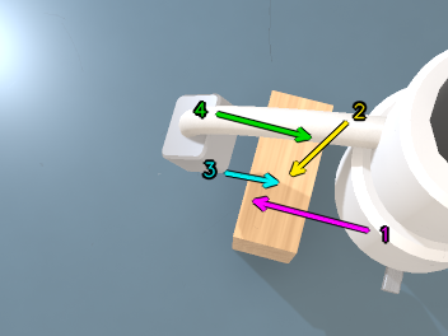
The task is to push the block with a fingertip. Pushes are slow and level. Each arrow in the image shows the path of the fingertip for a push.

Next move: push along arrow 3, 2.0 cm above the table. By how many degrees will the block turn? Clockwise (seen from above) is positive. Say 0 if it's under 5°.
0

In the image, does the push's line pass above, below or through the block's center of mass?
Through it

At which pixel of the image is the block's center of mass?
(280, 180)

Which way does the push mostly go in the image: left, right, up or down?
right
